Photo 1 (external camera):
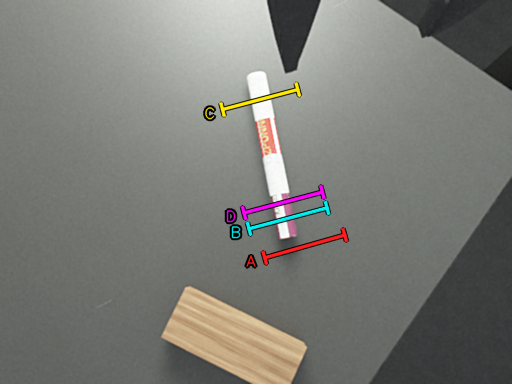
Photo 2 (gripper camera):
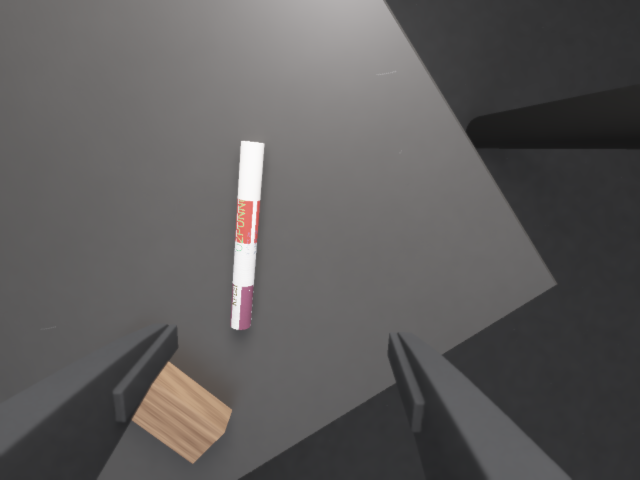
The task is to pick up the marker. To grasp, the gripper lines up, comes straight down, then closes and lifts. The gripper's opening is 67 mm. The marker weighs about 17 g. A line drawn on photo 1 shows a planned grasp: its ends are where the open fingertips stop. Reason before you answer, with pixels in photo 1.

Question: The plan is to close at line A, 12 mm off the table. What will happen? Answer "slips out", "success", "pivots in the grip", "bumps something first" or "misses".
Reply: Open fingertips: [264, 257] and [344, 235]
Way in: clear.
Between the pads: nothing. They close 6 mm to the side of it.
Answer: misses
